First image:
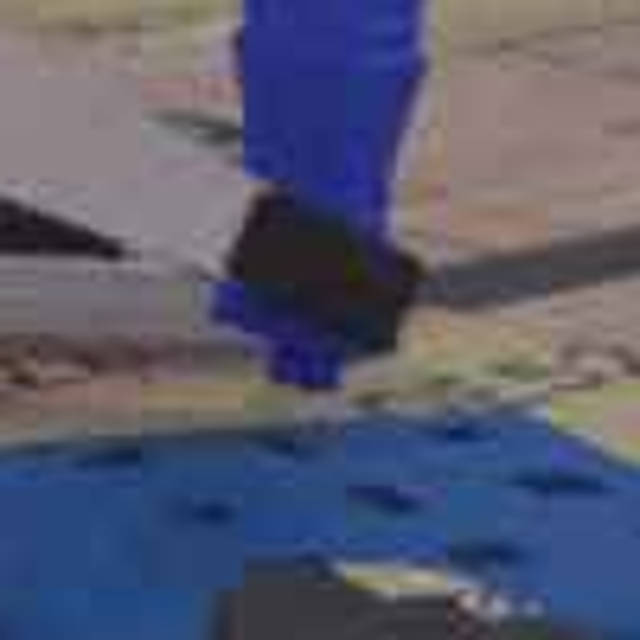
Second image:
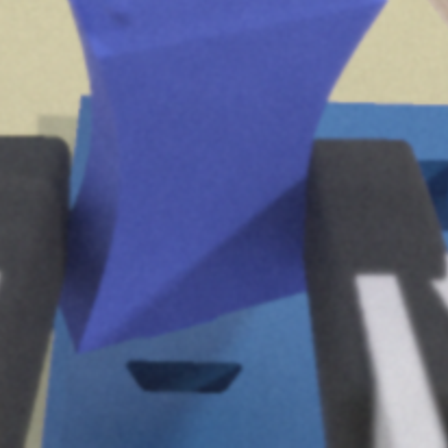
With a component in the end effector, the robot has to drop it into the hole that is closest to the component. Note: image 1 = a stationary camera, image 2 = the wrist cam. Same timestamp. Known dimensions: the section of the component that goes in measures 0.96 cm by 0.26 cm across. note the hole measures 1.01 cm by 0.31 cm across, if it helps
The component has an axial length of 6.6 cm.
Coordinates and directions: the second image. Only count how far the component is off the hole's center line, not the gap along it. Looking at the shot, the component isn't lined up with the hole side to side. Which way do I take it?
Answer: Right
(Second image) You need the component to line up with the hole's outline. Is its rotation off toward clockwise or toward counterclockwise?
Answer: It's off toward counterclockwise.
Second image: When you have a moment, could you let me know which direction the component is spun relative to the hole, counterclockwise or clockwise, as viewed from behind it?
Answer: Counterclockwise
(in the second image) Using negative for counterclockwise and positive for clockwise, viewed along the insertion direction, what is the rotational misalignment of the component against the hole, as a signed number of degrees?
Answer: -22°
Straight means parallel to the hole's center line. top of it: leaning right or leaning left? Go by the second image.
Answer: right
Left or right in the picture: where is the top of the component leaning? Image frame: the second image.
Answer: Right
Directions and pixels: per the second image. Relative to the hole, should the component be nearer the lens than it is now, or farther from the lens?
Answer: Nearer
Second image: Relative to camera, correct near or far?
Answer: Near
